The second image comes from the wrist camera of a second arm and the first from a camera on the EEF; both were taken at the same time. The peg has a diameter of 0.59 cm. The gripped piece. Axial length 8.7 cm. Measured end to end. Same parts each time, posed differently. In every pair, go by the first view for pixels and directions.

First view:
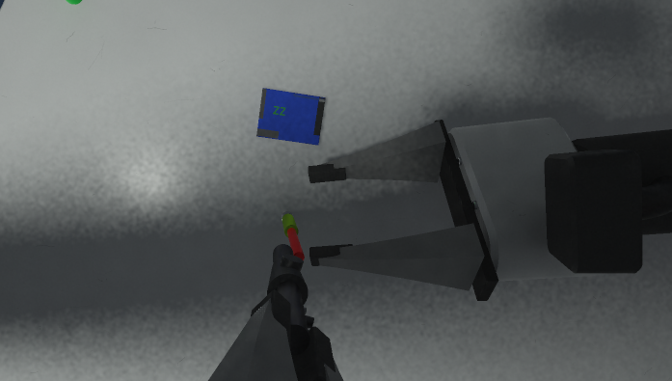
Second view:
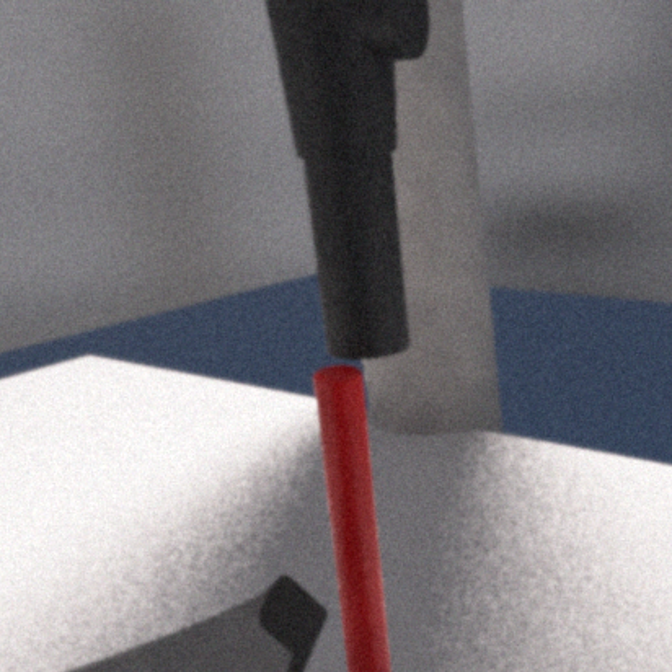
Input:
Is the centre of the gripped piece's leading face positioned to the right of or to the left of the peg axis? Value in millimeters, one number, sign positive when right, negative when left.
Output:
-7.6
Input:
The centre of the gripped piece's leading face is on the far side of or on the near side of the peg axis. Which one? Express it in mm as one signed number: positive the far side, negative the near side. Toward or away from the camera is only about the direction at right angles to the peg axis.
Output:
-4.0
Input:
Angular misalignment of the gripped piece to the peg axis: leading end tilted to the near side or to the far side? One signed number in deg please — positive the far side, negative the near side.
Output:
-1
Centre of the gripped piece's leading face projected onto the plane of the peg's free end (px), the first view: [283, 253]

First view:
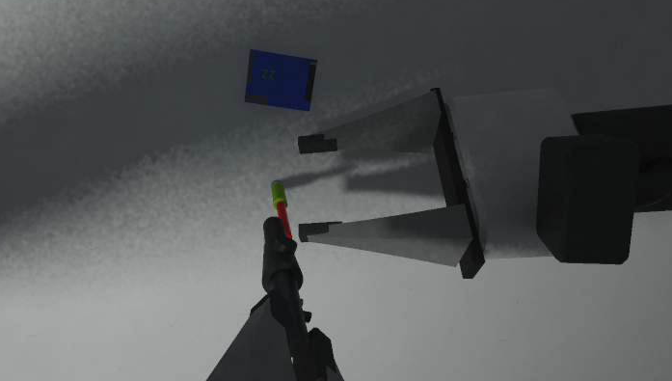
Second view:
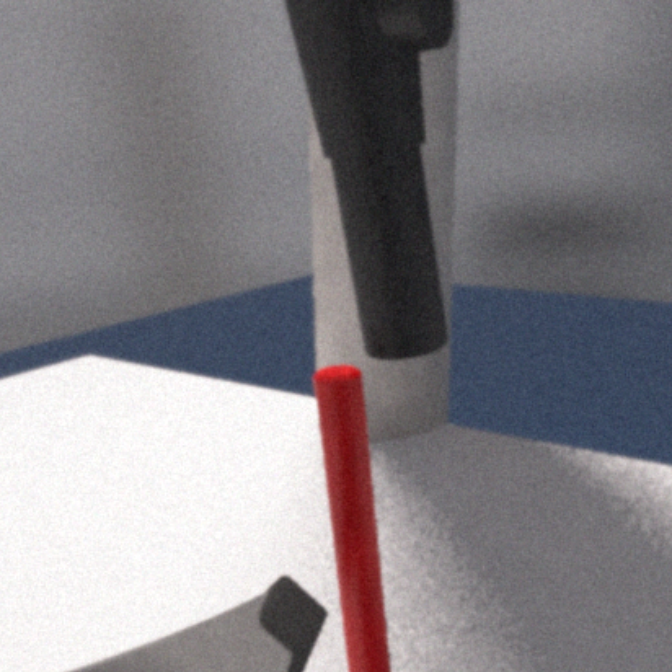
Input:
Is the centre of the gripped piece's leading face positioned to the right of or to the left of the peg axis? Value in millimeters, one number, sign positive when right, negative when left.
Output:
-5.8
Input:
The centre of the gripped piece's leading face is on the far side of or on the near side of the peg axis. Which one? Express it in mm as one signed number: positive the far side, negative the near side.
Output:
-8.3
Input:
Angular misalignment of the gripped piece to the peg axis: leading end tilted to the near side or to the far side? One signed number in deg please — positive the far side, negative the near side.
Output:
-5
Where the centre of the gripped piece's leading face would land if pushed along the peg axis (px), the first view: [273, 225]

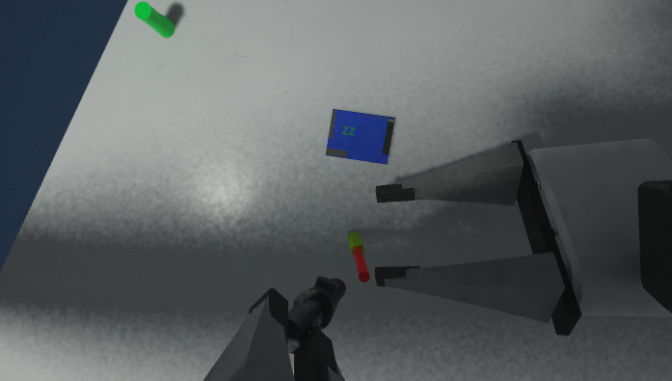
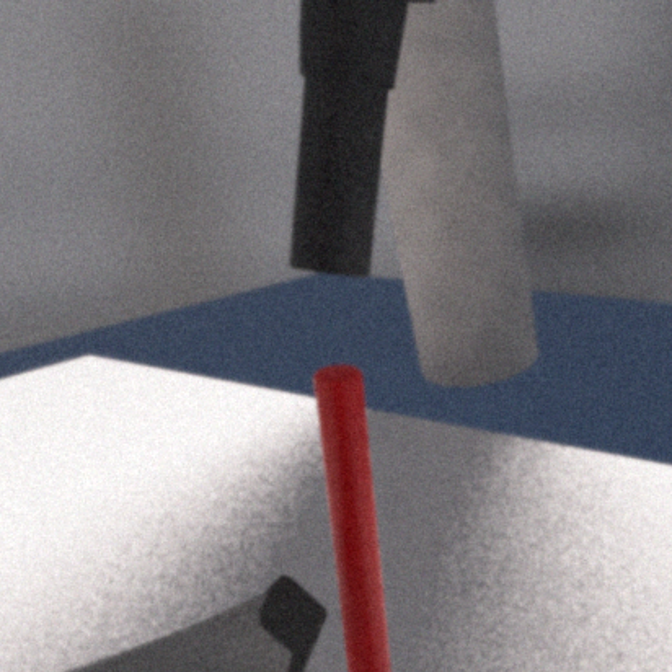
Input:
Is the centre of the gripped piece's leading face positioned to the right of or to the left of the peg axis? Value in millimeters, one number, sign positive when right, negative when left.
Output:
-15.5
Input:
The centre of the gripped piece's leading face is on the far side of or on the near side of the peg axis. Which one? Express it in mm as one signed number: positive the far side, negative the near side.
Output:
1.2
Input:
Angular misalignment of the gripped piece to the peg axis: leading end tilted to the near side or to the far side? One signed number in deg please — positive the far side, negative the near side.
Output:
11
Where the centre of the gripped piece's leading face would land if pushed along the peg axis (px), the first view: [335, 282]
